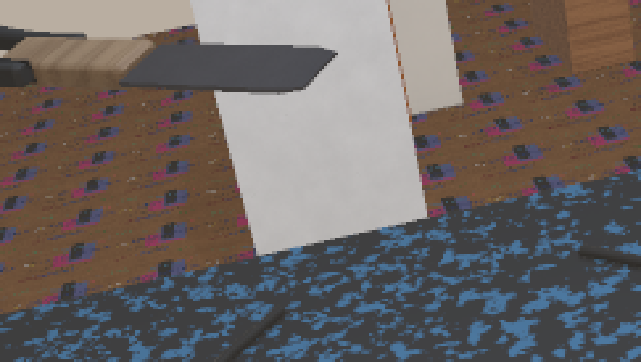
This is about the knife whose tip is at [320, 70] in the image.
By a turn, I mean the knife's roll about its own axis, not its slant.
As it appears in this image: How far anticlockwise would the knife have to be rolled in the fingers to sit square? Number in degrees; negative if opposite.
-12
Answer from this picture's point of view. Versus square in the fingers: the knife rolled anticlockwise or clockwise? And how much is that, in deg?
12° anticlockwise
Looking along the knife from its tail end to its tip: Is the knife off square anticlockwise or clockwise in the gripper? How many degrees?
12° clockwise
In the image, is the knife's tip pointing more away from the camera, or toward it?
toward
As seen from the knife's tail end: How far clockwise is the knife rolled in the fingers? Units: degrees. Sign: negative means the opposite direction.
12
